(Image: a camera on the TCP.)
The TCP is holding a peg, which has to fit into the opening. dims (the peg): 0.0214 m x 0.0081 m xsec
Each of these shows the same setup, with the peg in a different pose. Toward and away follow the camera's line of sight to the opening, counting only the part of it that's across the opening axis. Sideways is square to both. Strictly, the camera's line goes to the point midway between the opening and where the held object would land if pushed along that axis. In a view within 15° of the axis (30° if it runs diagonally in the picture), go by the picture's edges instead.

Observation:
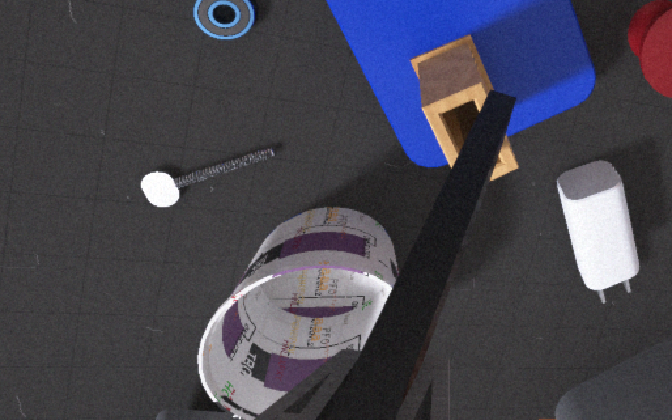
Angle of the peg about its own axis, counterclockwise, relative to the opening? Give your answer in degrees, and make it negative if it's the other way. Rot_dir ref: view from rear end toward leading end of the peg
-36
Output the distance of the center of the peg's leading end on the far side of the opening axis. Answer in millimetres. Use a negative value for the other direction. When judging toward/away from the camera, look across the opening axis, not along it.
-4.2
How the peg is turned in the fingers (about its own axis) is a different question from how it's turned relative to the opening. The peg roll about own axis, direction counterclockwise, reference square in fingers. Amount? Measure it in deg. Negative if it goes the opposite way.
-17
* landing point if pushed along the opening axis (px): (492, 119)

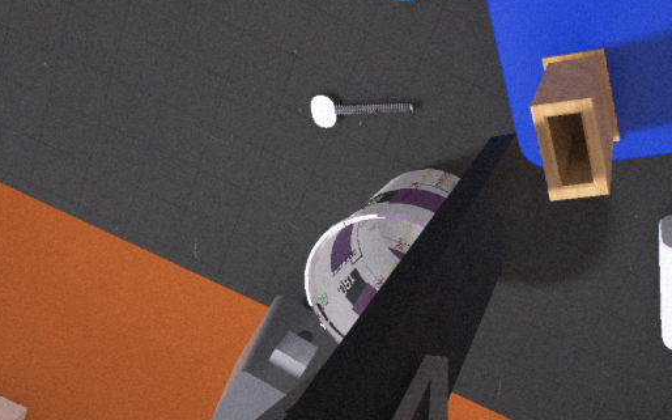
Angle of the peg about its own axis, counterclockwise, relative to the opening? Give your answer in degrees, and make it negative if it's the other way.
+2
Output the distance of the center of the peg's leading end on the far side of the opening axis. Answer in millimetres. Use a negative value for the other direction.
+10.7
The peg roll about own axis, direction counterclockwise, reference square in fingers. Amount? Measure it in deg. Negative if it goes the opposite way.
+13
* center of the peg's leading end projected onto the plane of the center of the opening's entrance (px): (512, 166)

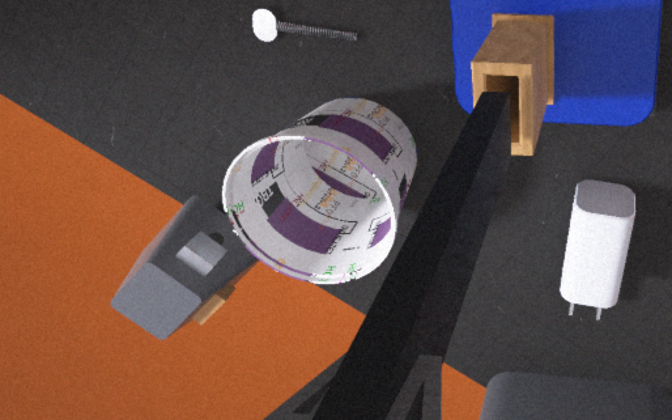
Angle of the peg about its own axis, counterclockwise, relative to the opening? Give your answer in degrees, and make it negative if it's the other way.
0
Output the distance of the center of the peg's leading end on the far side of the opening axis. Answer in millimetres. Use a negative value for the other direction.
0.0
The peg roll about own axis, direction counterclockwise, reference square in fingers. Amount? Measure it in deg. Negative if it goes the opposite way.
0
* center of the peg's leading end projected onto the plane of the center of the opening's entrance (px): (502, 110)

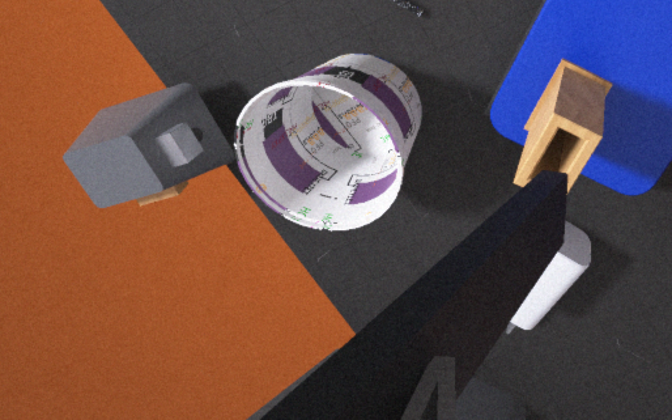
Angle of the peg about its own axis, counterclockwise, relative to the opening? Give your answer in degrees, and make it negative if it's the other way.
+27
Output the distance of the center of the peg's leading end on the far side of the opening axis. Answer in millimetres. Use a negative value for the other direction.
-1.1
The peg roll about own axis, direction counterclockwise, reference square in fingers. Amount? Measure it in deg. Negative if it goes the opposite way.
-2
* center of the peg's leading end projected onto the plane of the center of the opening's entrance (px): (561, 159)

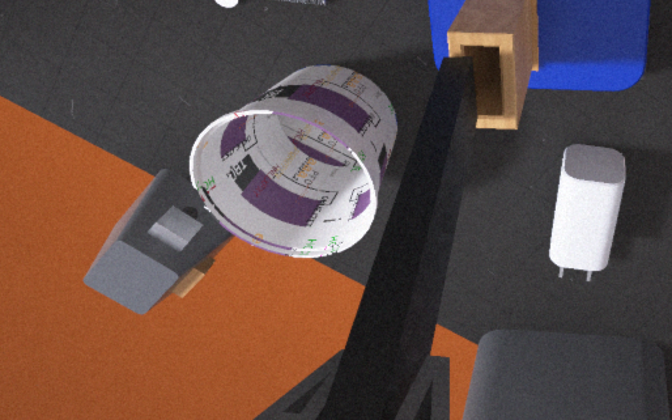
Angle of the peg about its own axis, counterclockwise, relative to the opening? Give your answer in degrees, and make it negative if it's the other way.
0
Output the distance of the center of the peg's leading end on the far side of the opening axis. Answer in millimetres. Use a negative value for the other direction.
+3.7
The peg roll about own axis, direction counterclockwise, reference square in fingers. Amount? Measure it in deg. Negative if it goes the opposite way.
0
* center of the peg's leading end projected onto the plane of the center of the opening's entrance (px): (461, 86)

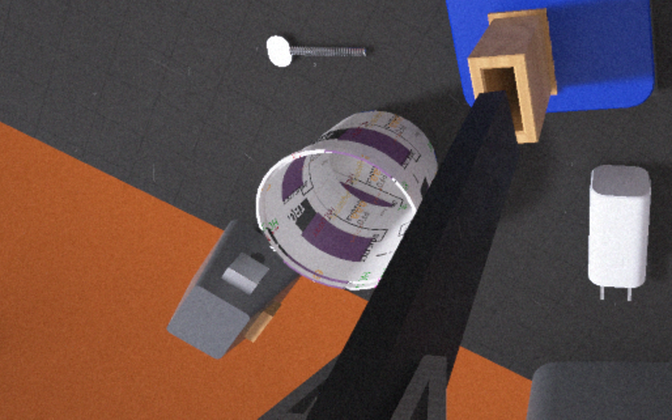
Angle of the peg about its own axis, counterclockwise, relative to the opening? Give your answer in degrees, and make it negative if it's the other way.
+3
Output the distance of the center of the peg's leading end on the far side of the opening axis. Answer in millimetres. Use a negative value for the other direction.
-2.2
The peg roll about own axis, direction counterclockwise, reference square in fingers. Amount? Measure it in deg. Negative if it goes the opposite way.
+10
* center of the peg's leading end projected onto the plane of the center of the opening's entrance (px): (510, 97)

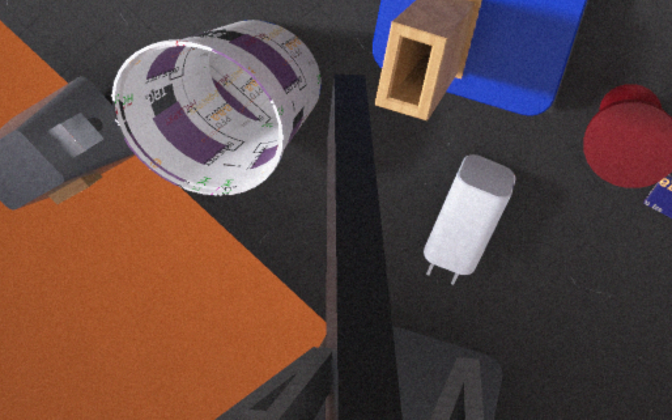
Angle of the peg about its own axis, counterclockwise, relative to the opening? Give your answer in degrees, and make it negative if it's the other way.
+4
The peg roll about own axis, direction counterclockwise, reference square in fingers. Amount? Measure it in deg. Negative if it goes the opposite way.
-14
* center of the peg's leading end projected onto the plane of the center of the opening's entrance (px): (385, 66)

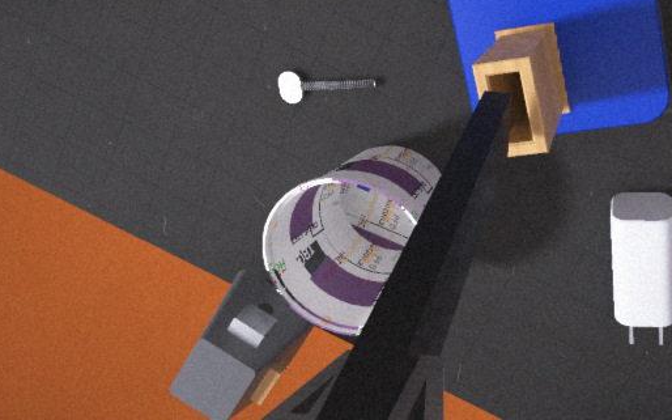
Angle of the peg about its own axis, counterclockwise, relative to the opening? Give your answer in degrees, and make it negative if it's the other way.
-16
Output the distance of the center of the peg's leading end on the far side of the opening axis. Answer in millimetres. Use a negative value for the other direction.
+1.6
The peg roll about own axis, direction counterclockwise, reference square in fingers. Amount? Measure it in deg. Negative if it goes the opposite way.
-5
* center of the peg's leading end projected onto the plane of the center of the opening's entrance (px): (504, 111)
